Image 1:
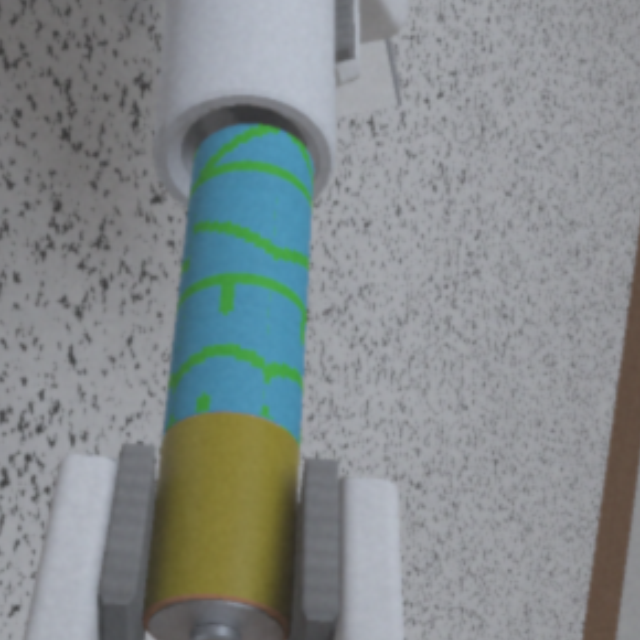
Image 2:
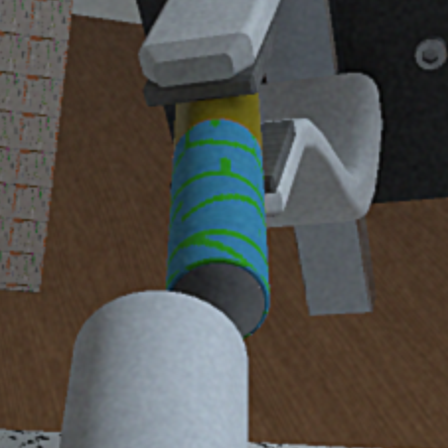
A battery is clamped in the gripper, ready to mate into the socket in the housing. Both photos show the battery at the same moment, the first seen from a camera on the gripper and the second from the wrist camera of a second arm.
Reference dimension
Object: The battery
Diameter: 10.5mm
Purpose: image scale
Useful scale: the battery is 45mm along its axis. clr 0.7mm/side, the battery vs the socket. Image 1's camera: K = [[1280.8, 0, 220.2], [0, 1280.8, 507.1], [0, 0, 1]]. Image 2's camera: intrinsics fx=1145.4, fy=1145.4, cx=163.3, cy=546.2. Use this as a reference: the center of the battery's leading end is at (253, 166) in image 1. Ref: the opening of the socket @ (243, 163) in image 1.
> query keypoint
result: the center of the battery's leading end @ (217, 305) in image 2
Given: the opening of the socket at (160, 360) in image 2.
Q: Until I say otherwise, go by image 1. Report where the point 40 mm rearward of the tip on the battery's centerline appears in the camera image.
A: (220, 580)

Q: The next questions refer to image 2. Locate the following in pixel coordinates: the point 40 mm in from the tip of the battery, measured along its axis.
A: (217, 117)

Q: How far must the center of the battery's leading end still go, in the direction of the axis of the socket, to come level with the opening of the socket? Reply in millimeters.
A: 6.2 mm

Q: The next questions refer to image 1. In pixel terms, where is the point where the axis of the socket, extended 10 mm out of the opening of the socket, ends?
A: (240, 244)

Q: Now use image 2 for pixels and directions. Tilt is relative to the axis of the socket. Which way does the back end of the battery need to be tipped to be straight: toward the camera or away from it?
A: The back end needs to be tipped toward the camera.

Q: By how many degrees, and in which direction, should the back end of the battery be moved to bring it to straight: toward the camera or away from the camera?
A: 2°, toward the camera

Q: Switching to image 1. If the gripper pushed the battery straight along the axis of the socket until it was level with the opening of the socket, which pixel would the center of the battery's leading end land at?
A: (255, 115)

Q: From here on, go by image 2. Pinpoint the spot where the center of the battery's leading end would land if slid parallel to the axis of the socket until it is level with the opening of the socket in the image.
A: (216, 344)

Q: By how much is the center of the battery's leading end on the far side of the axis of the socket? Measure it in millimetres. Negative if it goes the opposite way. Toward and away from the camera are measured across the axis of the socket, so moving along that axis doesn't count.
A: -2.2

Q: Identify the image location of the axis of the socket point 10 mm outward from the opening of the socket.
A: (164, 298)

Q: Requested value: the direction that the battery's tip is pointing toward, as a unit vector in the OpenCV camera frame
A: [-0.03, 0.73, -0.69]
